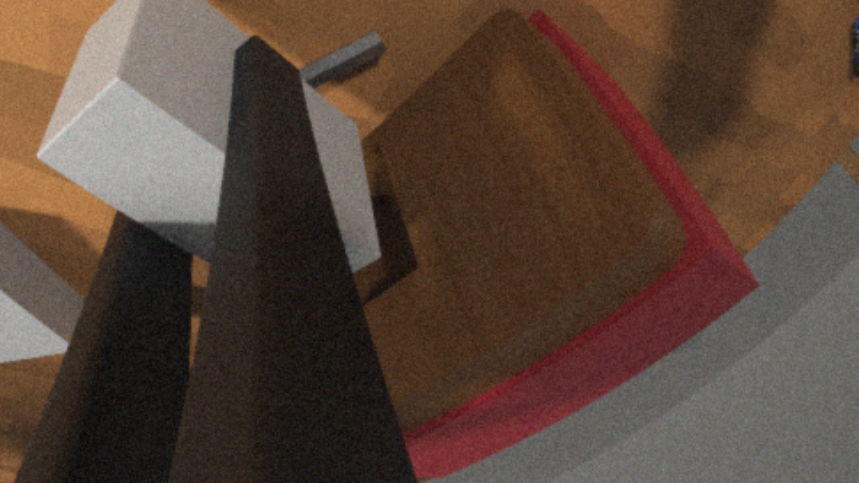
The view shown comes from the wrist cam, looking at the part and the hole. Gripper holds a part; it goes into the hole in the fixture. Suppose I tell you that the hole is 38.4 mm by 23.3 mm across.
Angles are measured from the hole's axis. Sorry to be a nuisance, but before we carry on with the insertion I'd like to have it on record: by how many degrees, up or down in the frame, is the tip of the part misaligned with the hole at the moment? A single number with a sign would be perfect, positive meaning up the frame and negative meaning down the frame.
-8°
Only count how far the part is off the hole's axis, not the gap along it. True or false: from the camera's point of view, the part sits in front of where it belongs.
True
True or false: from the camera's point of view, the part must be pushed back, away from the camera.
True
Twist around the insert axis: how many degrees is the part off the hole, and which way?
2°, clockwise
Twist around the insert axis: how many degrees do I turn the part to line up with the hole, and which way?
2°, counterclockwise
